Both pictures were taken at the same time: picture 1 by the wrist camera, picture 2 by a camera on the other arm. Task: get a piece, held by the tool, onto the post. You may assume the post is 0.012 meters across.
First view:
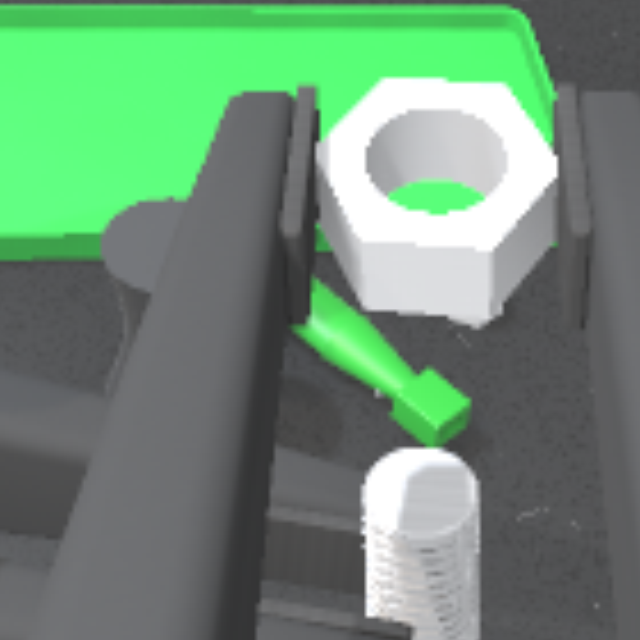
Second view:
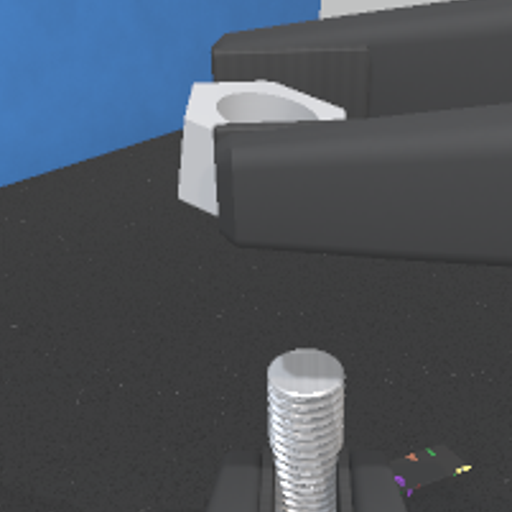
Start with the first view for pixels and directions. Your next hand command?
Tilt the piece's tail end 10° further from the camera, pivoting on its leading end. Move the piece 1 mm to the left and 6 mm nearer to the camera. Then guide it straight on.

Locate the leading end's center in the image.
(435, 231)

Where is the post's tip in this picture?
(421, 488)

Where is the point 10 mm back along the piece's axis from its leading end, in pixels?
(436, 160)

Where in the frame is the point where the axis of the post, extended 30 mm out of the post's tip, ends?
(419, 264)

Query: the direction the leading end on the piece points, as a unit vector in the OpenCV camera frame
[0.03, 0.70, 0.72]

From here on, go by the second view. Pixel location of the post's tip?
(305, 370)

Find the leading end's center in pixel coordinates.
(256, 191)

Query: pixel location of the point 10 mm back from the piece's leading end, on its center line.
(268, 115)

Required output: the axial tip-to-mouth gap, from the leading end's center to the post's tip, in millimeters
28 mm

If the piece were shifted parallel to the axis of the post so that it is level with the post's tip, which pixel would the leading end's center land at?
(264, 367)

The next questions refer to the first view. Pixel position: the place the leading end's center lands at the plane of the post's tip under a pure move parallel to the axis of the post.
(435, 442)
